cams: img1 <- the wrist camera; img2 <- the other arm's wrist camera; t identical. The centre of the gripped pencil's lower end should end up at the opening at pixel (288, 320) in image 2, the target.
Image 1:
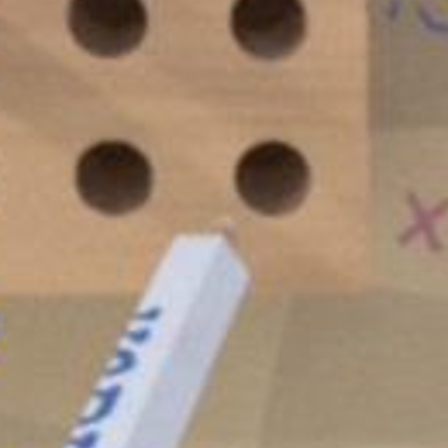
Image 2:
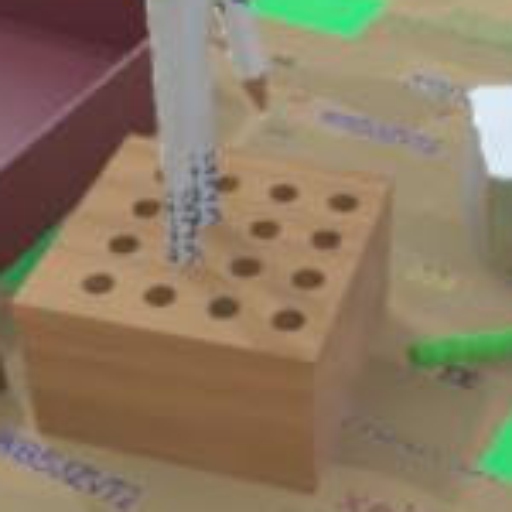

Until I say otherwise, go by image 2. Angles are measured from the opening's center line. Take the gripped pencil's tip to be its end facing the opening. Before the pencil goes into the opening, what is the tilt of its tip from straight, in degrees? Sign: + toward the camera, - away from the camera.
-7°
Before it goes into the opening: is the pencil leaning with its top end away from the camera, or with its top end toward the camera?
toward
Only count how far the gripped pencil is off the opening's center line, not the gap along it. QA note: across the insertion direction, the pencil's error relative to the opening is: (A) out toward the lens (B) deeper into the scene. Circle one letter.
B
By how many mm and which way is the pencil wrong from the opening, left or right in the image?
3.8 mm left
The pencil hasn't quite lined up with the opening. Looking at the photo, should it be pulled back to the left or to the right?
It should be pulled back to the right.
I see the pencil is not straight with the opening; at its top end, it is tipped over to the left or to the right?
It is tipped to the left.
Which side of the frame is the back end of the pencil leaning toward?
Left
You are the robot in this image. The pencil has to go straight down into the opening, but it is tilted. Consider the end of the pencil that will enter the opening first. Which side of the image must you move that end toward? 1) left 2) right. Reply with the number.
1
